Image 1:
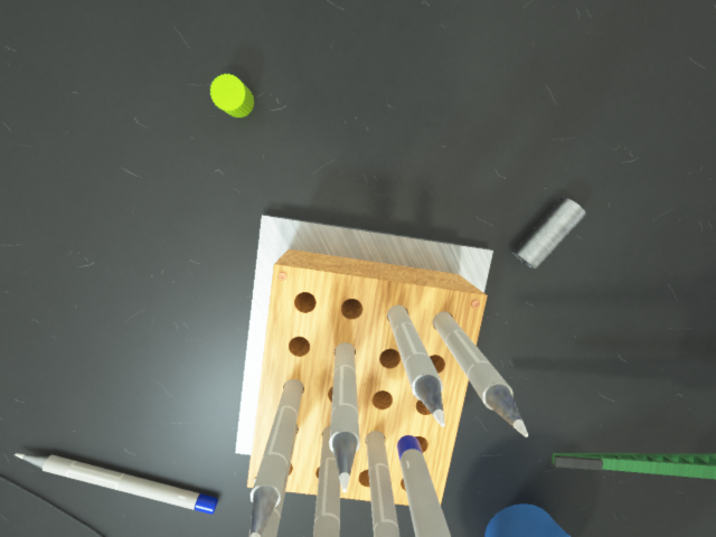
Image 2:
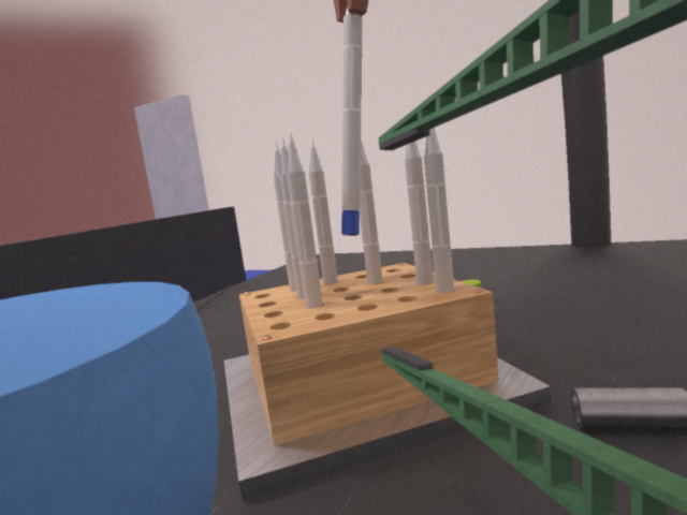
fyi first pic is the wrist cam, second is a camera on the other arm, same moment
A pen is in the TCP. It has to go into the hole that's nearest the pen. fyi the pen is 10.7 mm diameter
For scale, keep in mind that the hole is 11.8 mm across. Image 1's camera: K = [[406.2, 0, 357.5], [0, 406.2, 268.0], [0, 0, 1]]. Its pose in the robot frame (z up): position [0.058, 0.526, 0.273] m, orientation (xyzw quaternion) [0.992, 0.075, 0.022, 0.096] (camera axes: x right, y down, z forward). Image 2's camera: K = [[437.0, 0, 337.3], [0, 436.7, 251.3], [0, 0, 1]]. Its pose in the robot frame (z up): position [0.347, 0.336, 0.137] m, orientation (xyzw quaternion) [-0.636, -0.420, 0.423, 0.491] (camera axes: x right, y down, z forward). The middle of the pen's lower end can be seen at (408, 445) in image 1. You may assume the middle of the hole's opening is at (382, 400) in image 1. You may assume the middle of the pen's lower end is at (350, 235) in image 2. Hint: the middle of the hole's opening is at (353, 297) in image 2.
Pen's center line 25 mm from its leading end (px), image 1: (415, 474)
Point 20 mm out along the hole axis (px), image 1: (386, 420)
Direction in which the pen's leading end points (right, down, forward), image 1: [0.00, -0.03, 1.00]
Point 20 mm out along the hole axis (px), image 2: (349, 266)
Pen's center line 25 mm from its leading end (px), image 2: (350, 192)
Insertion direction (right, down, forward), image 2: [0.13, 0.98, 0.16]
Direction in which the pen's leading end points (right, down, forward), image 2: [-0.01, 1.00, 0.07]
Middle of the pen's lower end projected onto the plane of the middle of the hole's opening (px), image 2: (358, 300)
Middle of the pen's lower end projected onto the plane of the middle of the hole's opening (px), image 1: (397, 401)
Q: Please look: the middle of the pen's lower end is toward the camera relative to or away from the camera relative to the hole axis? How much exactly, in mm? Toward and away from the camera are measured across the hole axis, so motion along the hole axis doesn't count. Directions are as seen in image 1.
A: 2.4 mm away
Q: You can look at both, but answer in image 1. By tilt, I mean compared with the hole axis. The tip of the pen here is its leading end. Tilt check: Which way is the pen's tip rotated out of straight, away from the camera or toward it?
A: The tip is rotated 9.5° away from the camera.
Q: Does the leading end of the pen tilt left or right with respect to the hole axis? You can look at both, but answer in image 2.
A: Left
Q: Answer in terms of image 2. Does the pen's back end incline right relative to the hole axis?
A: Yes
